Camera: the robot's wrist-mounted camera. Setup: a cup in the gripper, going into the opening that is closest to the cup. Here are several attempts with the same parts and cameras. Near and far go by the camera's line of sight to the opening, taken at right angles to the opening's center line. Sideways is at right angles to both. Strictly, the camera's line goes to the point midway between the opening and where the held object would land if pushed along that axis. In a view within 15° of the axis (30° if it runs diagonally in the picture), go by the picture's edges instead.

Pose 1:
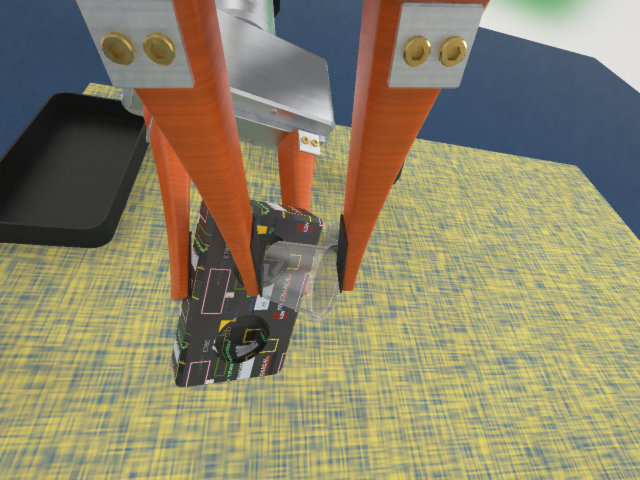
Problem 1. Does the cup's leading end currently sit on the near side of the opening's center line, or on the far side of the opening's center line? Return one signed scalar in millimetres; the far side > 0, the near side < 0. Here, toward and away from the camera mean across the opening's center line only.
-3.7
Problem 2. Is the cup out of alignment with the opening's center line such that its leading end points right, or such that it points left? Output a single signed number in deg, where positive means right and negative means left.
-29.2
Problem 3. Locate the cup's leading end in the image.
(275, 270)

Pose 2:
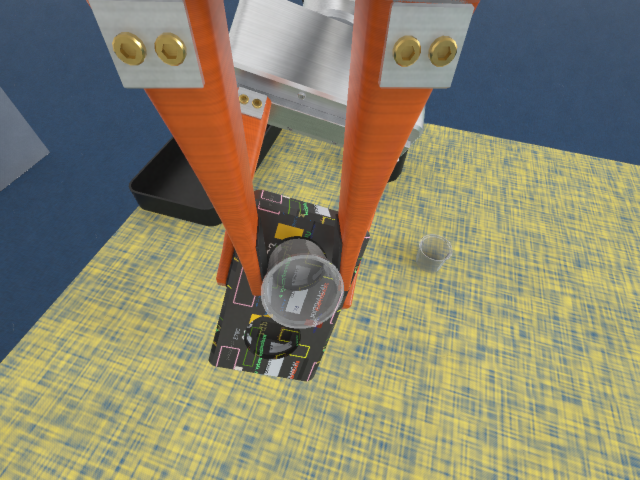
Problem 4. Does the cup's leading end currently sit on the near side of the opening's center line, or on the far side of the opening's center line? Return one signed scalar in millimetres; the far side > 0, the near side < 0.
-2.9
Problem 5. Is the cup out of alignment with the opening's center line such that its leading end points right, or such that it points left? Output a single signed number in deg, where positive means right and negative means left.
-4.0
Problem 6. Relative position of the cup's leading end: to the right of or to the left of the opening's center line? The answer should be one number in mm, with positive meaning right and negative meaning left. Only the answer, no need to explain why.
0.2
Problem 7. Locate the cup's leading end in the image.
(297, 265)

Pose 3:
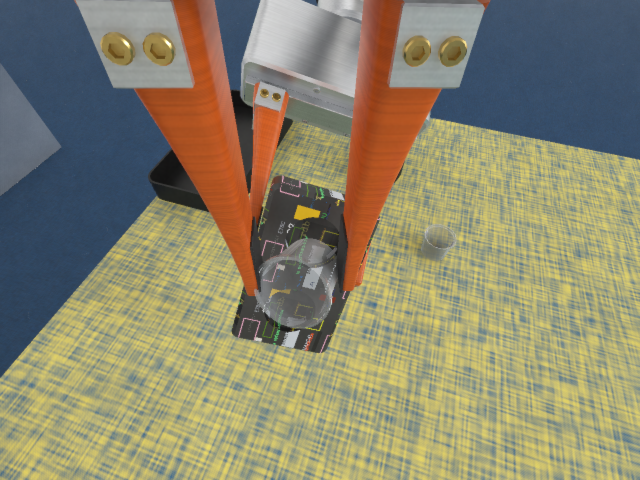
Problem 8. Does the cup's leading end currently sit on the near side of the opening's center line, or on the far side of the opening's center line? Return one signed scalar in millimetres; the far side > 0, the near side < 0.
-1.1
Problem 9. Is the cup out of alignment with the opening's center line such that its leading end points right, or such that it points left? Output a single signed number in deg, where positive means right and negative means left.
21.0
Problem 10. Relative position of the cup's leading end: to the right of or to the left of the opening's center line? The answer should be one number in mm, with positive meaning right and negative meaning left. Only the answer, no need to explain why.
-2.1
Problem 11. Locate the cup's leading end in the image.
(311, 264)

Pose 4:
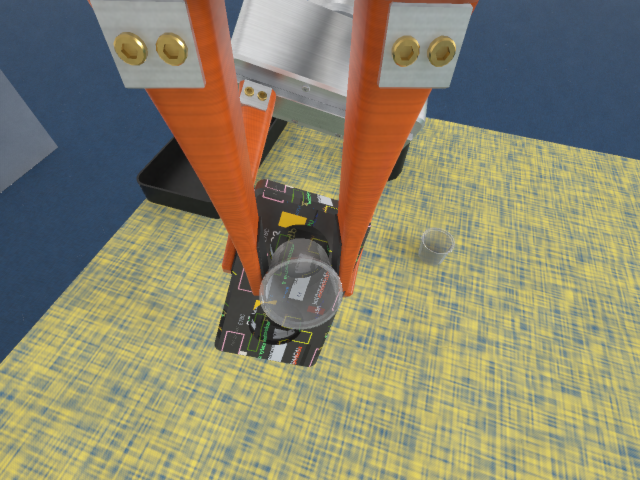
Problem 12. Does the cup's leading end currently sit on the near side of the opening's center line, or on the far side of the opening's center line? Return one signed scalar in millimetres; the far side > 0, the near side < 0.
0.0
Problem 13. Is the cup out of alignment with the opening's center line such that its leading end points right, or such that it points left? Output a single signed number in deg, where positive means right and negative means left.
0.0
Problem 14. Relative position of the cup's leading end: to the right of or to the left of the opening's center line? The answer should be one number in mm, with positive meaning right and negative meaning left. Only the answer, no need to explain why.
0.0
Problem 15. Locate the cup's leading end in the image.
(300, 264)
